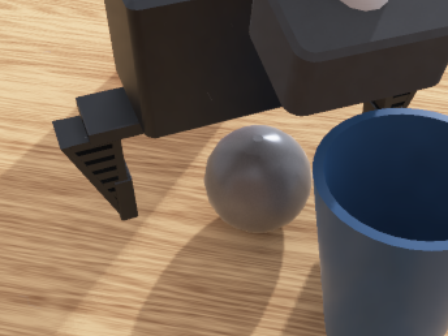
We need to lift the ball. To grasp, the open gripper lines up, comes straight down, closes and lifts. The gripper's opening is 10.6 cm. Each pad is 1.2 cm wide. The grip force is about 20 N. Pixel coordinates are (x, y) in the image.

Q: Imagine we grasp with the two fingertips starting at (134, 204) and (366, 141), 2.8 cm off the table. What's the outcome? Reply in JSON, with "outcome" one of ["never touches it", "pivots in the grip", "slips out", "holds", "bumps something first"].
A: {"outcome": "holds"}
